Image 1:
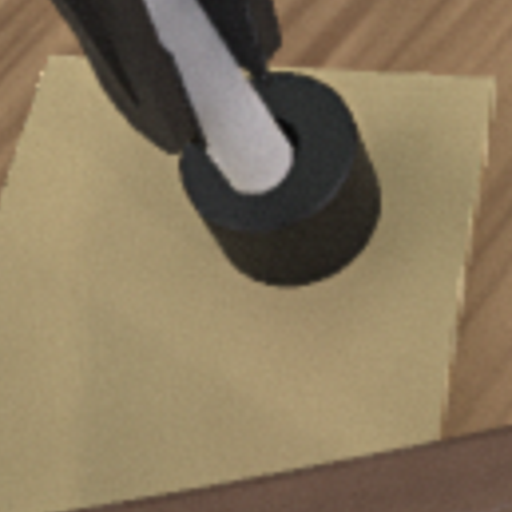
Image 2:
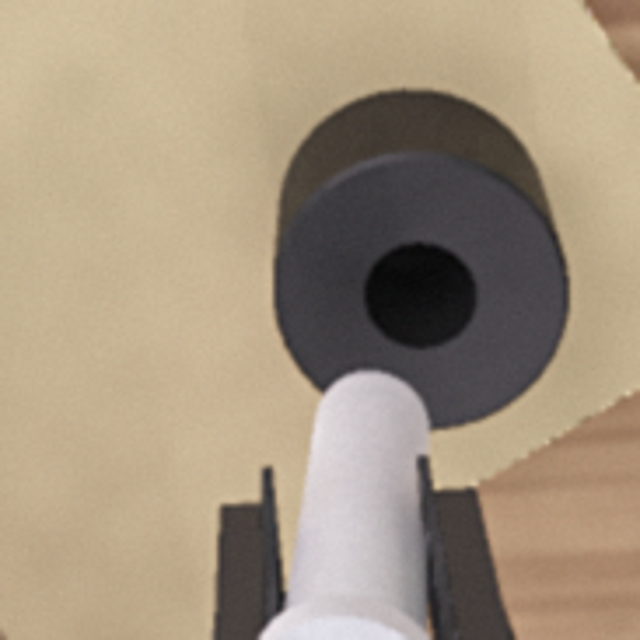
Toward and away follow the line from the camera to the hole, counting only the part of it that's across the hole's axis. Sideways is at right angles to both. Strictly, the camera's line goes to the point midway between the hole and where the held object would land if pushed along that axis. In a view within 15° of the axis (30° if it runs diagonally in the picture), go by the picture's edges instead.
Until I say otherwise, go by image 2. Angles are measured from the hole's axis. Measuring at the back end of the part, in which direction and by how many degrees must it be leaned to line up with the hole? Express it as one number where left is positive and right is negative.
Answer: -3°
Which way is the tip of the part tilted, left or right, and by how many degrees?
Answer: Right, 3 degrees
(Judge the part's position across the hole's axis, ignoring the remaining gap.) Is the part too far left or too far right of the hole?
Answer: left
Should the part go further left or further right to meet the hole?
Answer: right
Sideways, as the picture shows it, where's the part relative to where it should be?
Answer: Too far left
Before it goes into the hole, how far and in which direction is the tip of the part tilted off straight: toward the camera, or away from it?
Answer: 6° away from the camera
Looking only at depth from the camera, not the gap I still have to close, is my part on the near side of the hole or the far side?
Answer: It's on the far side.
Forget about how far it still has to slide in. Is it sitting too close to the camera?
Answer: No
